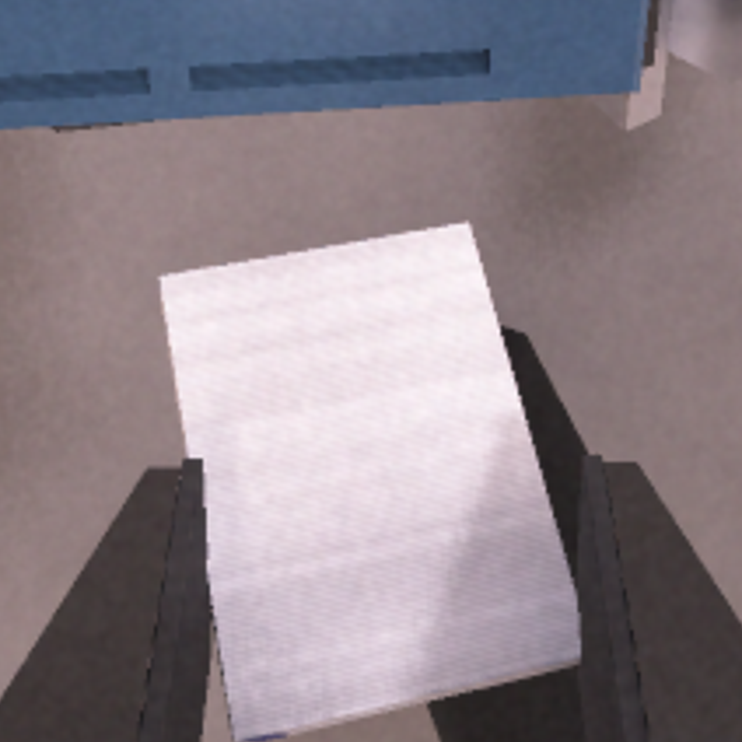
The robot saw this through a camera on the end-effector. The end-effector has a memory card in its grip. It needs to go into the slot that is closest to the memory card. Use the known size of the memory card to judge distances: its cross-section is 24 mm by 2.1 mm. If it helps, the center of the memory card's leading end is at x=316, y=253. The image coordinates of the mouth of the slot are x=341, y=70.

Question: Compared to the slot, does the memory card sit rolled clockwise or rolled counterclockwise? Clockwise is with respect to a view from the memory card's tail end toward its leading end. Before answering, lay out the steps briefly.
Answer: Across its leading end, its midline runs from x=159, y=280 to x=466, y=226
Matched to the slot, that would run from x=159, y=284 to x=467, y=223
So it's rolled about 3° clockwise
So: Clockwise

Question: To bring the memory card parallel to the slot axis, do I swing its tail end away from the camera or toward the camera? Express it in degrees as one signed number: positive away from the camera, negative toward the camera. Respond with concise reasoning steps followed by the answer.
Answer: If it were straight, the memory card would be seen about 46° from end-on
It's seen about 65° from end-on
Its tail end leans 65 - 46 = 19° away from the camera, so its leading end points toward the camera
So: -19

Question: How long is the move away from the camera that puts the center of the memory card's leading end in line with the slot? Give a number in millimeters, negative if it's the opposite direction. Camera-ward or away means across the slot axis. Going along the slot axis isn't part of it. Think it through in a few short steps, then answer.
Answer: Leading end at x=316, y=253, slot at x=341, y=70
Gap along the axis ≈ 13.9 mm
Pushed straight in, it lands at x=307, y=130
Its miss has a component of 56.7 px away from the camera
Scale that way ≈ 9.31 px/mm
Offset = 56.7 / 9.31 = 6.1 mm
So: -6.1

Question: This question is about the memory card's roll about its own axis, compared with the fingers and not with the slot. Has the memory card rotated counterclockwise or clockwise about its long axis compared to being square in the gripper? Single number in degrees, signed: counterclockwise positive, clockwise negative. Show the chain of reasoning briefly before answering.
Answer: Across its leading end, its midline runs from x=159, y=280 to x=466, y=226
Square in the fingers, that would run from x=160, y=288 to x=467, y=219
So it's rolled about 6° clockwise
So: -6
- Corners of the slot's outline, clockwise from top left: x=188, y=66, x=490, y=49, x=489, y=74, x=190, y=91
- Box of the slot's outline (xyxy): [188, 49, 490, 91]
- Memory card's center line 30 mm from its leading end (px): x=409, y=668
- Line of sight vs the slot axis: 40 deg
